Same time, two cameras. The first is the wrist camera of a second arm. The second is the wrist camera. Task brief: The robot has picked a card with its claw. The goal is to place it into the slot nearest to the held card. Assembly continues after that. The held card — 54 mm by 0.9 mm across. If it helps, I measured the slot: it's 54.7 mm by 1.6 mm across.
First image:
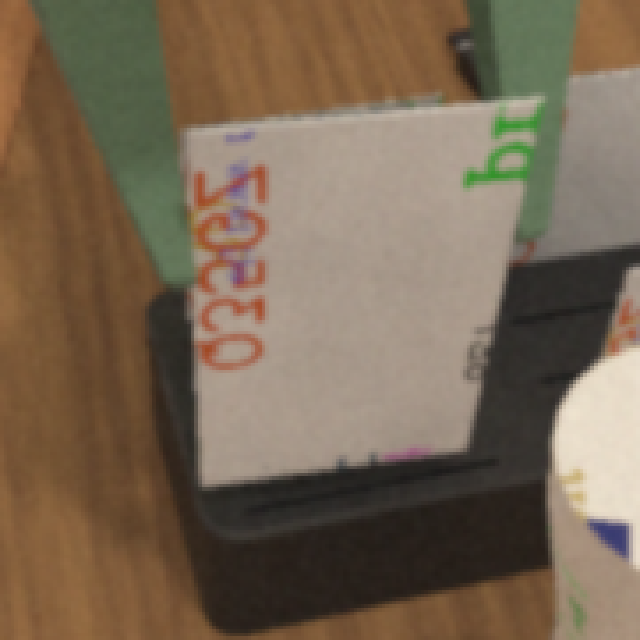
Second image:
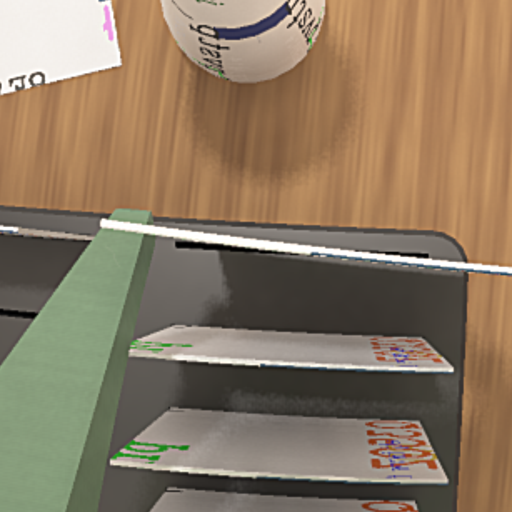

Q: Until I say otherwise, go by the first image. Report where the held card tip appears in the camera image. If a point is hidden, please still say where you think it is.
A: (335,466)

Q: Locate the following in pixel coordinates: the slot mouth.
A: (374,485)

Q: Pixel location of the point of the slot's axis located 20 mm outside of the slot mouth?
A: (382,424)

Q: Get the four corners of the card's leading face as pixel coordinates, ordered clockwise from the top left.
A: (207,482), (458,447), (459,451), (208,486)

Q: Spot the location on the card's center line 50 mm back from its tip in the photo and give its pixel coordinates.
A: (353,287)

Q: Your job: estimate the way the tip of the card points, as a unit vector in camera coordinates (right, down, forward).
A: [-0.06, 0.61, 0.79]

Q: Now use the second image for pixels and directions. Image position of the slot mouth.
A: (301,251)

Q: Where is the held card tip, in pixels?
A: (341,256)

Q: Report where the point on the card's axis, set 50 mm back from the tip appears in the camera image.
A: (341,255)

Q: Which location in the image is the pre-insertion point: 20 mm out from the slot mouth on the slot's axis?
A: (296,250)

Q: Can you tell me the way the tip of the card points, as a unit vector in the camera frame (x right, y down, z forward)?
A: [-0.02, 0.16, 0.99]

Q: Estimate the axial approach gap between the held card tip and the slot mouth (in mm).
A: 8.3 mm

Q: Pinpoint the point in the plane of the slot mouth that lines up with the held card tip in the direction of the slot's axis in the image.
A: (341,256)

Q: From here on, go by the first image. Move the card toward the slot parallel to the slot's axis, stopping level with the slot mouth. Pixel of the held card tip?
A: (333,491)

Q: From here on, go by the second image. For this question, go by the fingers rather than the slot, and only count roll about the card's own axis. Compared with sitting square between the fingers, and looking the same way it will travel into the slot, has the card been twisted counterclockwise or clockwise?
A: clockwise

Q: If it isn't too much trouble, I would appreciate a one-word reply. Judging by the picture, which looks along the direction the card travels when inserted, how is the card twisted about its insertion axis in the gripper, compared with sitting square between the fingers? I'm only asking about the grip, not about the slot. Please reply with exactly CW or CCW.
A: CW

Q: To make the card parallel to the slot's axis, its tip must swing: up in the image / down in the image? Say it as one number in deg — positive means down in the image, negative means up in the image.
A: 0

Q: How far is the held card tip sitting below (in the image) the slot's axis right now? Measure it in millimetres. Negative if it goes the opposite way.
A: 1.1

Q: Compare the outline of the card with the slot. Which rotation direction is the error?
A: Clockwise

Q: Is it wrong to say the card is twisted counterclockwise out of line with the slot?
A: Yes
